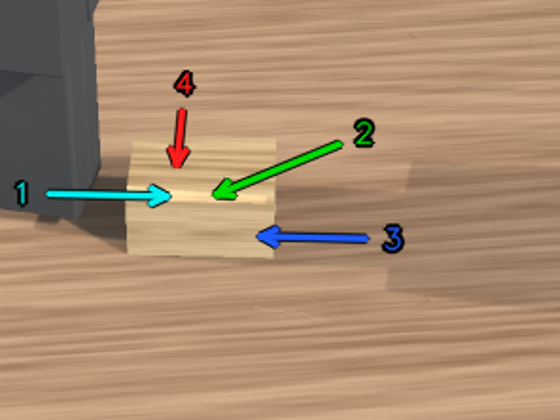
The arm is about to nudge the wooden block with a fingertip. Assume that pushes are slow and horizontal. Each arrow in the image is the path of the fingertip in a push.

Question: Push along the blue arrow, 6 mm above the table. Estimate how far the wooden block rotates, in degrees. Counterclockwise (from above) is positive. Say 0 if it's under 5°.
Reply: -14
